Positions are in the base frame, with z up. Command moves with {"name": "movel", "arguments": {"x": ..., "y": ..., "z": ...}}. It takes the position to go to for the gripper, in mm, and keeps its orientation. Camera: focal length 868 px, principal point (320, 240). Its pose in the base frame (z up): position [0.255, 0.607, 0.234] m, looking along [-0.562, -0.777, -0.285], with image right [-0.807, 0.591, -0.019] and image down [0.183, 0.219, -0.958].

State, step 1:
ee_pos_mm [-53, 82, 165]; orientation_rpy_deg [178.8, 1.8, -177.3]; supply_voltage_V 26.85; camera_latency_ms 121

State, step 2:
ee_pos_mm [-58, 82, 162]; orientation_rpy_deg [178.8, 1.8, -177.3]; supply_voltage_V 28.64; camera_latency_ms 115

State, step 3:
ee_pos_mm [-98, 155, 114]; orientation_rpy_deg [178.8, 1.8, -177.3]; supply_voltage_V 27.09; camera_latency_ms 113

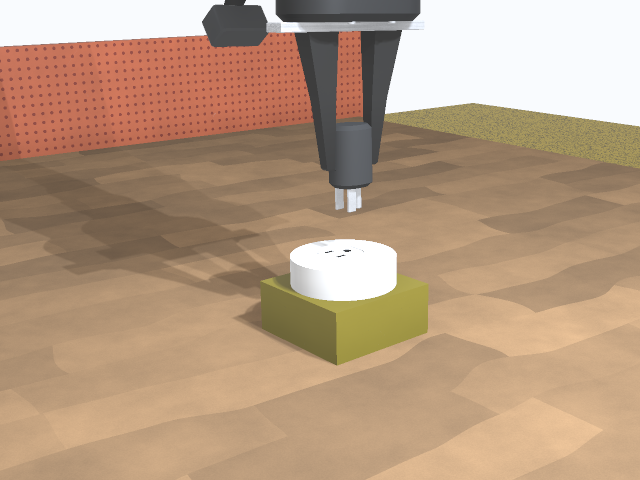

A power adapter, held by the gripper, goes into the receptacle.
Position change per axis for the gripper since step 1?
[-45, 73, -51]
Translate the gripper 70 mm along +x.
{"name": "movel", "arguments": {"x": -28, "y": 155, "z": 114}}
